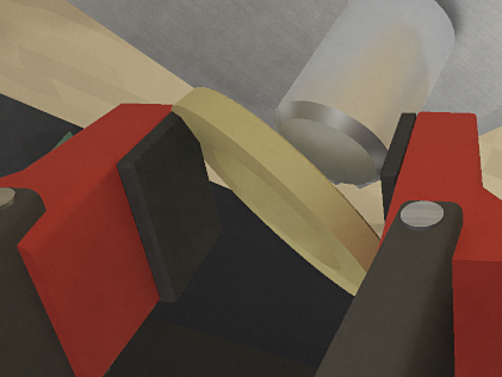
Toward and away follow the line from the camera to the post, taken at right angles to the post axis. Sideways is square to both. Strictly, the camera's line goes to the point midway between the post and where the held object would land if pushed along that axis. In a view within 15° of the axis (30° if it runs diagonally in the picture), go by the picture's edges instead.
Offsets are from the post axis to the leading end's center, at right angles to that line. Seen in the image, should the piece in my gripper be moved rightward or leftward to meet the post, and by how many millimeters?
Rightward, 0.8 mm
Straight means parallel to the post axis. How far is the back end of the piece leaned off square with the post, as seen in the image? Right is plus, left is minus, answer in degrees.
-16°
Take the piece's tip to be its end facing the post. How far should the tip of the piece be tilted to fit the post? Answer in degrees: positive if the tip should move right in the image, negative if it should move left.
-16°
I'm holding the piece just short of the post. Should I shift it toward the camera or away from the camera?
I should shift it away from the camera.
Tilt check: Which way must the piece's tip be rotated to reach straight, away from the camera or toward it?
The tip must be rotated 12° away from the camera.
